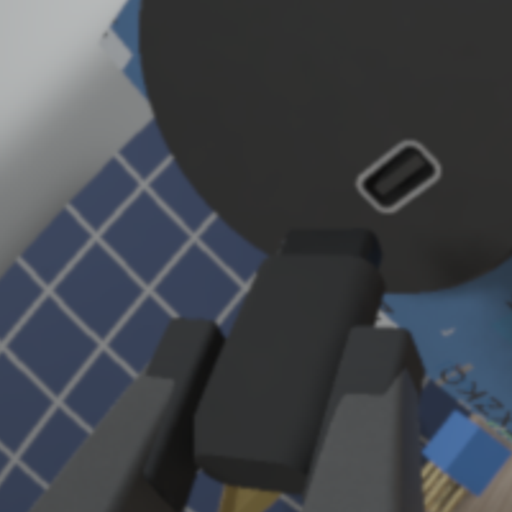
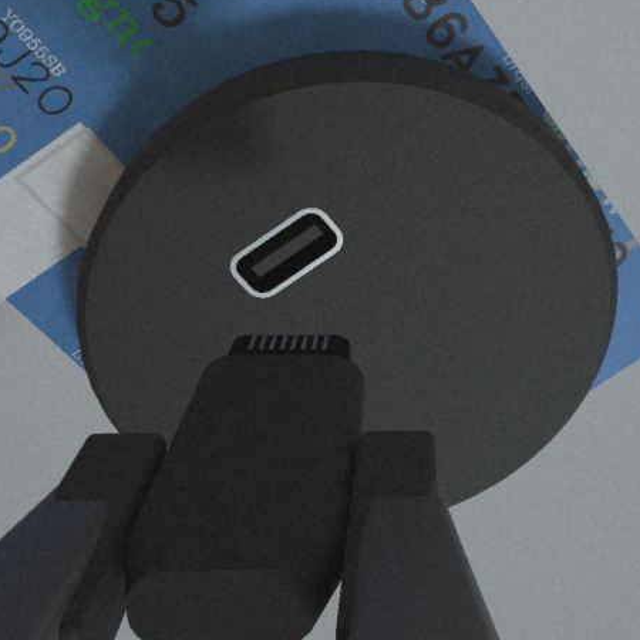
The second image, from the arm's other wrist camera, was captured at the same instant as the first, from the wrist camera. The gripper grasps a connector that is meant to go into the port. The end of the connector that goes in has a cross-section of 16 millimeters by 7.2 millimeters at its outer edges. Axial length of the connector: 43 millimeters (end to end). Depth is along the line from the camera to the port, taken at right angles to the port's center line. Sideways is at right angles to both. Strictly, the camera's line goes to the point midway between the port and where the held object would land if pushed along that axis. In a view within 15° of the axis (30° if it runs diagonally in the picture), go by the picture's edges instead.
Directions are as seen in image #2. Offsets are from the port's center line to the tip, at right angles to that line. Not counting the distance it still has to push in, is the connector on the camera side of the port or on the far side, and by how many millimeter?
On the far side, 2.4 mm.
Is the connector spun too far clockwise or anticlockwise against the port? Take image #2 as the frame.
clockwise
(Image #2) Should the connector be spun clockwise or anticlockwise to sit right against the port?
anticlockwise
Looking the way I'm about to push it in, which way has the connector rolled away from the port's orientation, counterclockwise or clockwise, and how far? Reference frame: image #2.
Clockwise, 36.0°.
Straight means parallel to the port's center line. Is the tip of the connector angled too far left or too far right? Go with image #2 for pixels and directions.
Too far right
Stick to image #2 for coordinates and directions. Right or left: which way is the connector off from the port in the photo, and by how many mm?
Right, 1.9 mm
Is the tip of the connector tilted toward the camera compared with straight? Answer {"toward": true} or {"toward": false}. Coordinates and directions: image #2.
{"toward": false}
